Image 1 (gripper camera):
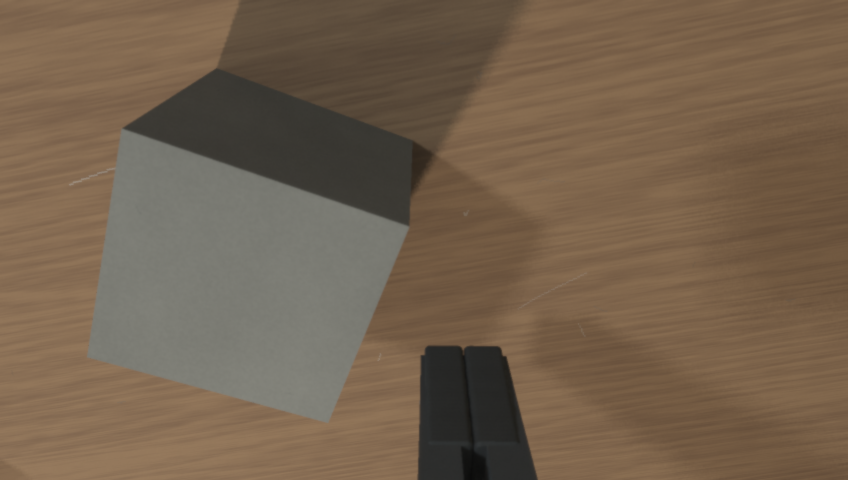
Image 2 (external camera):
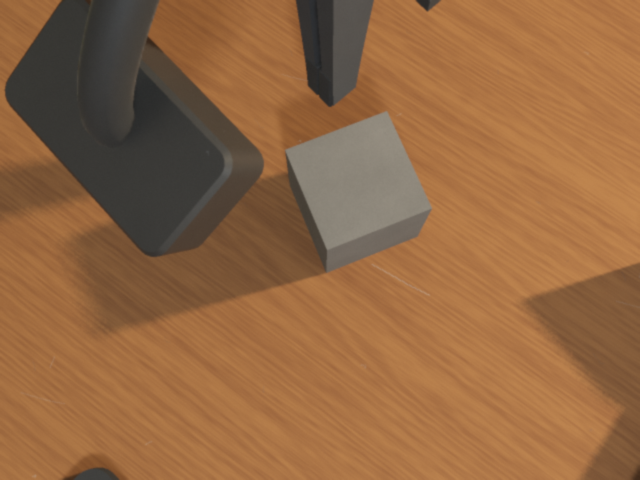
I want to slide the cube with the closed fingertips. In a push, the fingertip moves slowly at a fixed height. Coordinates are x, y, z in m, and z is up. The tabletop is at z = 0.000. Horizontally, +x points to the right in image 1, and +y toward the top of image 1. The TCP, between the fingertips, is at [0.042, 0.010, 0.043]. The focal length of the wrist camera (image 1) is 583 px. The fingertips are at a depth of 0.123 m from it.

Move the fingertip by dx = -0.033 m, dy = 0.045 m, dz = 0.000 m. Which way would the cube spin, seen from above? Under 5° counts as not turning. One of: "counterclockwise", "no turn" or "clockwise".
counterclockwise

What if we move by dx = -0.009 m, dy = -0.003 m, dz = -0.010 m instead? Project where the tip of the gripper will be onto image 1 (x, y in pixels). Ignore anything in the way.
[416, 357]

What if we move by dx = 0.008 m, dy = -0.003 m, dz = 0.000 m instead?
[500, 386]

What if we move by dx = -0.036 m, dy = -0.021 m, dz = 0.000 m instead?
[300, 449]
